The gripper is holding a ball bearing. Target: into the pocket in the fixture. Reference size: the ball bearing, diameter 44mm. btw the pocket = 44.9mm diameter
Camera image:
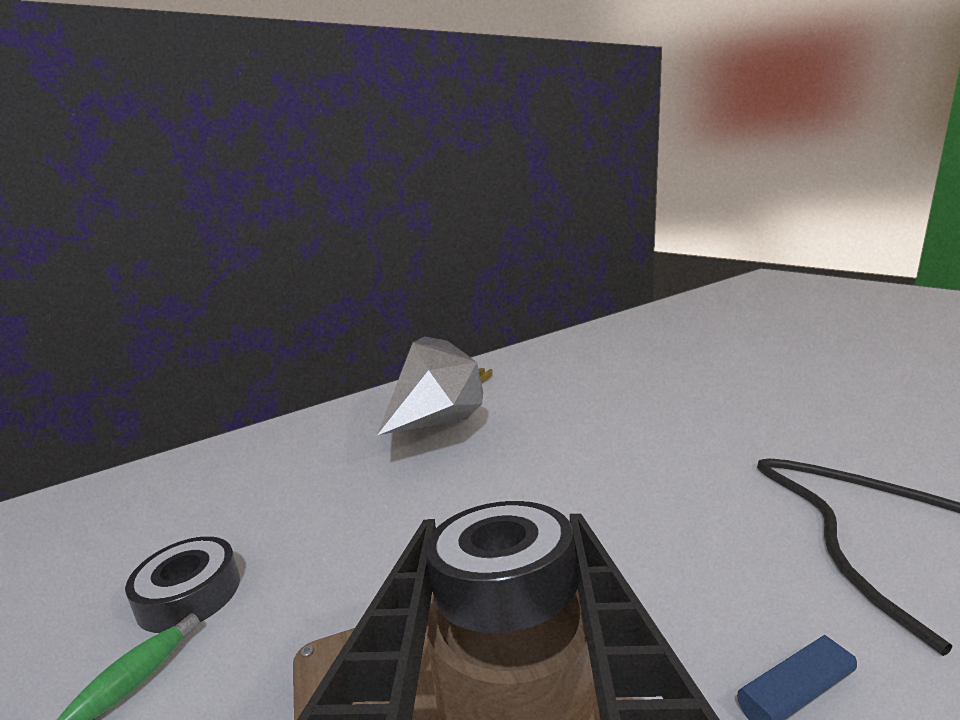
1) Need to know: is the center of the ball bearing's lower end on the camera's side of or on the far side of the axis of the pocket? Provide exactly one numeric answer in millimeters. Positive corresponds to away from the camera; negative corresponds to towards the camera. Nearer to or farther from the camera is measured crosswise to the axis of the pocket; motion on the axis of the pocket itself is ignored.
-2
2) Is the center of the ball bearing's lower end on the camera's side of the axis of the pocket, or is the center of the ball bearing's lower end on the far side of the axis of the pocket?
camera's side
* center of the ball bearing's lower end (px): (505, 582)
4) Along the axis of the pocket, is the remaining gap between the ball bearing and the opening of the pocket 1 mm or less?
no
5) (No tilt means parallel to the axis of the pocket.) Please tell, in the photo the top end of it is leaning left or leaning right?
left
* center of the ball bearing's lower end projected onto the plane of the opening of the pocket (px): (507, 614)
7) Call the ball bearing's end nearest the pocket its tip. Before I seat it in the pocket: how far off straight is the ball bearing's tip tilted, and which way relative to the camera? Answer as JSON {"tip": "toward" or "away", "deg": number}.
{"tip": "toward", "deg": 8.9}
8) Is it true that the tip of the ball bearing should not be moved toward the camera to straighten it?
Yes
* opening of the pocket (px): (508, 608)
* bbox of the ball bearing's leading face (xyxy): [434, 542, 578, 632]
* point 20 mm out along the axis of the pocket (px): (504, 556)
